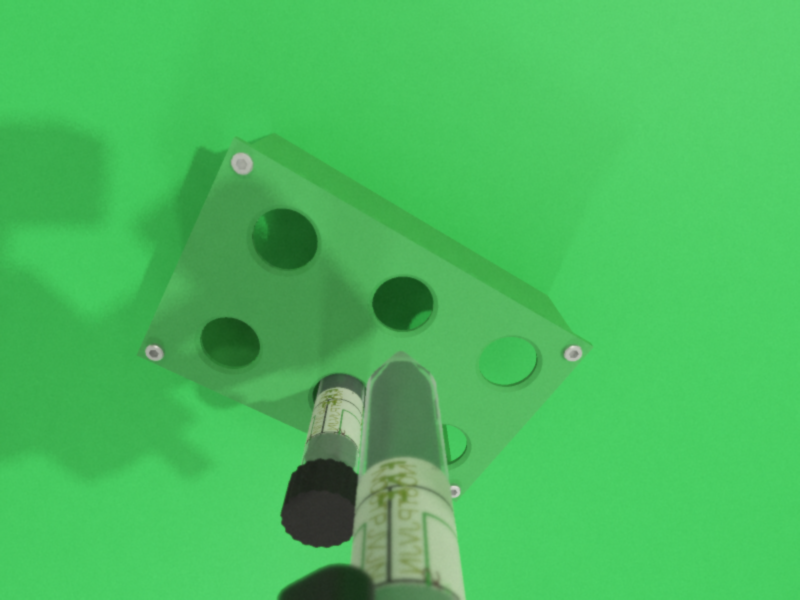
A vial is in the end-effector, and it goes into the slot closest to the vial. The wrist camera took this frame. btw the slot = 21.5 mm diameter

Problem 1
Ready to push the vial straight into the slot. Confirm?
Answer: Yes. It's lined up and straight, so guide it straight in.

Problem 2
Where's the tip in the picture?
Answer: (400, 357)

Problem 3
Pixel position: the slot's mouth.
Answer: (402, 306)

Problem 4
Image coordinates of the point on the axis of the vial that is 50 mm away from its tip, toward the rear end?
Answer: (403, 494)

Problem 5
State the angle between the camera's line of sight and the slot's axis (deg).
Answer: 25°

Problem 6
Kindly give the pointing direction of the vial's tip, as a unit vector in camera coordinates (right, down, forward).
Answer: [0.00, -0.42, 0.91]

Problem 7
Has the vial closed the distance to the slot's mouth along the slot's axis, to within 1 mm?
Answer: No

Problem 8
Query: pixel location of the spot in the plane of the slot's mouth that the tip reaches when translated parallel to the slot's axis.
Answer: (399, 304)
